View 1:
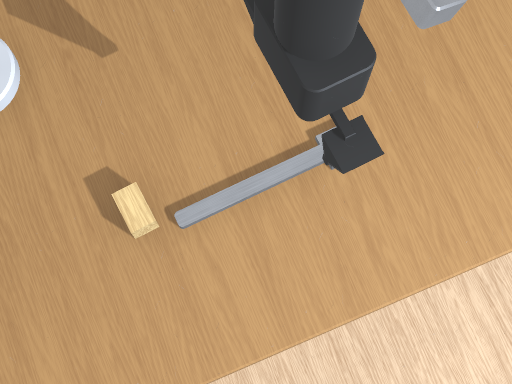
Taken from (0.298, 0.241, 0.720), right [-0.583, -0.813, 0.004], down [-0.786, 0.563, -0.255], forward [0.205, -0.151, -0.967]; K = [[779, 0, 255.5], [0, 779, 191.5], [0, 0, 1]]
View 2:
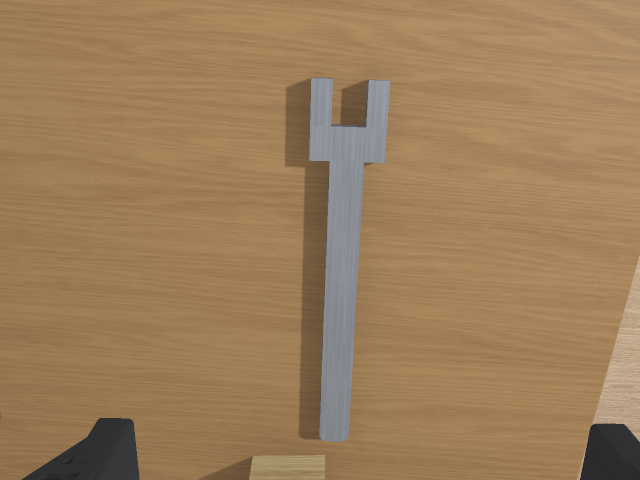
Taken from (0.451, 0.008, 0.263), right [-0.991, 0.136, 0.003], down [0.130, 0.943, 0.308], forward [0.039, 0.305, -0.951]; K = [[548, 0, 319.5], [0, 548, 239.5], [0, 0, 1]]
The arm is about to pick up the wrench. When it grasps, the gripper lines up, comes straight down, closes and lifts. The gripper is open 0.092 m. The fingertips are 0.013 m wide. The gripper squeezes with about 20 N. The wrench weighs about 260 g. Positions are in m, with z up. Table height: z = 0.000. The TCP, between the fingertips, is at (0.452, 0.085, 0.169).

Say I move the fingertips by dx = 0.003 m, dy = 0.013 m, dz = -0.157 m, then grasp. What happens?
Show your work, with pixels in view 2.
Open fingertips: (238, 255) and (428, 257)
Their height above the table: 0.012 m
Way in: clear.
Between the pads: nothing. They close 0.003 m short of it.
Answer: The fingers miss it, and close on air.

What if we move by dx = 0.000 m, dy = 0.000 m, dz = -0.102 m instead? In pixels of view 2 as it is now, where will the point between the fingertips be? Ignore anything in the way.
(341, 272)
